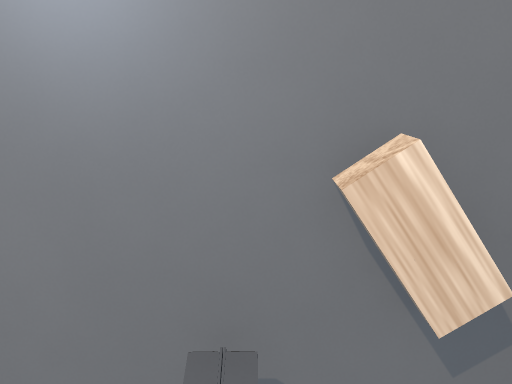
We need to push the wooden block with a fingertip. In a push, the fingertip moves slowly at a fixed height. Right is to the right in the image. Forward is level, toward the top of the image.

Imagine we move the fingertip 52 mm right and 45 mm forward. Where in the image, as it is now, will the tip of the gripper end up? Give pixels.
[425, 201]

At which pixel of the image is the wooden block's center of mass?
[419, 234]

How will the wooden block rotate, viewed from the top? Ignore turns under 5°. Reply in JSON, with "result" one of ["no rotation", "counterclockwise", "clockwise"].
{"result": "clockwise"}
